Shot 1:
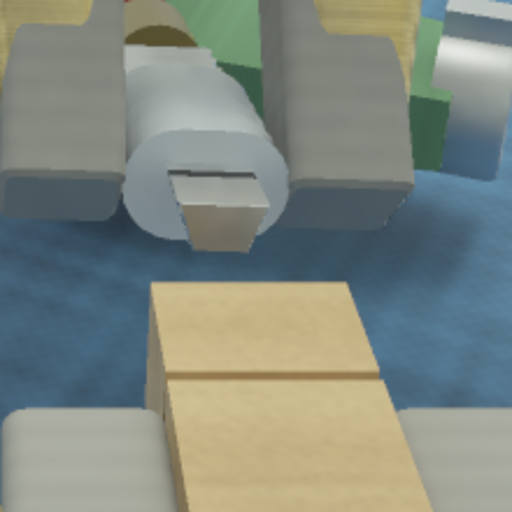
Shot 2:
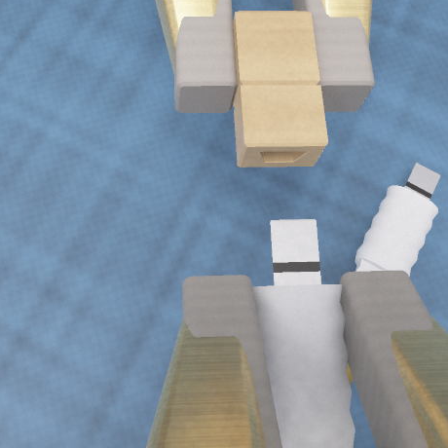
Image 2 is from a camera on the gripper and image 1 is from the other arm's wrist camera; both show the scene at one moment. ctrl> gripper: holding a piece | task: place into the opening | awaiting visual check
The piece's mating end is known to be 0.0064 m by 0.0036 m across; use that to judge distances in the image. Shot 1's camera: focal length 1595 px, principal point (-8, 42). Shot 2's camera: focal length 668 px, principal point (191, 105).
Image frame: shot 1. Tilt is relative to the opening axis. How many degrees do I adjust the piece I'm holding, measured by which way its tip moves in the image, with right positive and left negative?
-2.7°
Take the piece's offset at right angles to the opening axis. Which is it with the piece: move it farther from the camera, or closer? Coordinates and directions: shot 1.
Move it farther from the camera, 2.1 mm.
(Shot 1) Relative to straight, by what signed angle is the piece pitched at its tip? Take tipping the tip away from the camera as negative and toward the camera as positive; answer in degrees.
+8.8°
